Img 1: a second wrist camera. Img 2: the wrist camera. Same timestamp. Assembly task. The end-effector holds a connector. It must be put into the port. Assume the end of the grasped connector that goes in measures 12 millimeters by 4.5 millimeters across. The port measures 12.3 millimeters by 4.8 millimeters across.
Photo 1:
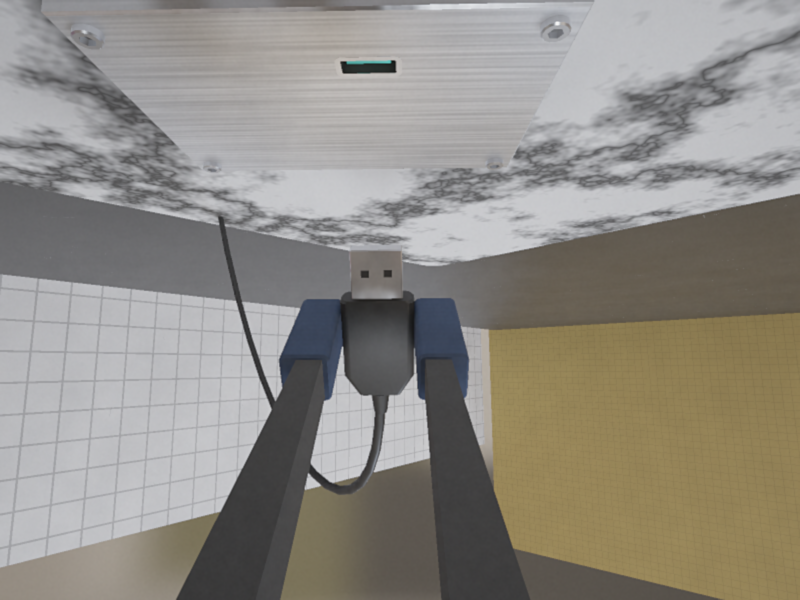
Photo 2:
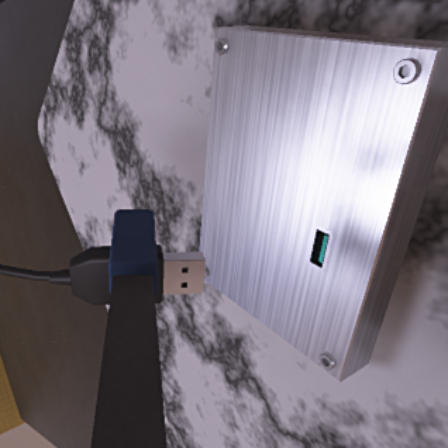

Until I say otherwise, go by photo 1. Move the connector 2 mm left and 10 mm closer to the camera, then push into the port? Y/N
No. Tilt the connector's back end 29° closer to the camera, pivoting on its tip. Then make that move, and guide it straight in.
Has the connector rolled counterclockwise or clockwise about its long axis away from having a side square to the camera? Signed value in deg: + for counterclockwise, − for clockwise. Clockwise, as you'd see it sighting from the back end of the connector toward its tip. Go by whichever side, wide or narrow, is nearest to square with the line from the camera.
+3
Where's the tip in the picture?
(375, 247)
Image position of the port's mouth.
(368, 67)
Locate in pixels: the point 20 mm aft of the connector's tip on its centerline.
(378, 326)
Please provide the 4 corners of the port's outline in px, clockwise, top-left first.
(339, 60), (396, 59), (396, 73), (342, 73)
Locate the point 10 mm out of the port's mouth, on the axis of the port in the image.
(368, 109)
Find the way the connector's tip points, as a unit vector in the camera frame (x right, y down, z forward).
[-0.02, -0.93, -0.35]
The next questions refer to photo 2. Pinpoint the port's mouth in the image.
(319, 248)
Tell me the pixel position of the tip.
(203, 272)
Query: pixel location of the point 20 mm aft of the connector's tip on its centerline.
(134, 274)
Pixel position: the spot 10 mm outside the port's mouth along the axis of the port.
(297, 257)
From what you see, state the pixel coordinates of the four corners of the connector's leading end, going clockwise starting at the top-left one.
(203, 251), (205, 259), (203, 293), (200, 284)
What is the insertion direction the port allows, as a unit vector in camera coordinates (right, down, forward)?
[0.84, -0.26, 0.47]
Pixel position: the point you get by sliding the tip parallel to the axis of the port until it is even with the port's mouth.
(292, 238)
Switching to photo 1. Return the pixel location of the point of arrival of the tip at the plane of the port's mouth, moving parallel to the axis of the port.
(375, 92)
